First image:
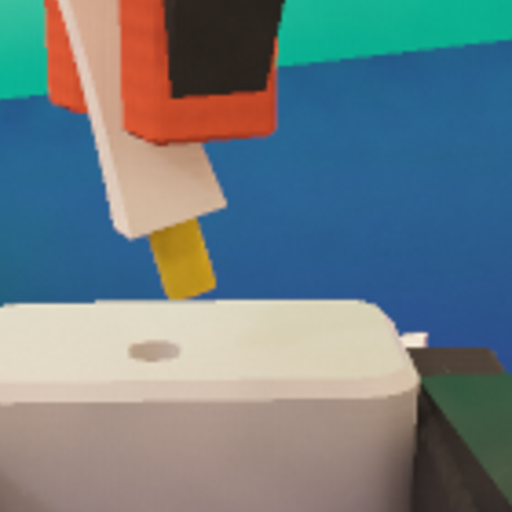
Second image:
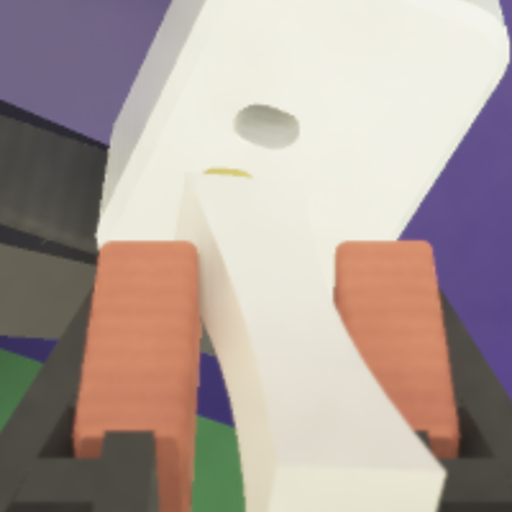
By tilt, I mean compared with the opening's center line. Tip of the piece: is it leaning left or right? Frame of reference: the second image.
Left.

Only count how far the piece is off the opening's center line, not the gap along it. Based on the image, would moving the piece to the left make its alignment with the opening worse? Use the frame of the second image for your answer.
Yes

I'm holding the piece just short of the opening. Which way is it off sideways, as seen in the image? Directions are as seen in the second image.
Left.

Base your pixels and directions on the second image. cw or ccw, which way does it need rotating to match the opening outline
cw

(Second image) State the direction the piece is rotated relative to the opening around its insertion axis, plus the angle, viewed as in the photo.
counterclockwise, 12°

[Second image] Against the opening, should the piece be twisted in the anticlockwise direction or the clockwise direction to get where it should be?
clockwise

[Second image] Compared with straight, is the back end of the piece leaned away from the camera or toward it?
Toward the camera

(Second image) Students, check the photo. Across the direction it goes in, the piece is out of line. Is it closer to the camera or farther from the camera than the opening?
Farther

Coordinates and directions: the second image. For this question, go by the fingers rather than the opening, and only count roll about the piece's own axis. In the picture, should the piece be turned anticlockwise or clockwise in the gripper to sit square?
anticlockwise

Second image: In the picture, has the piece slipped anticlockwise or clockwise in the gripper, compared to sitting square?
clockwise
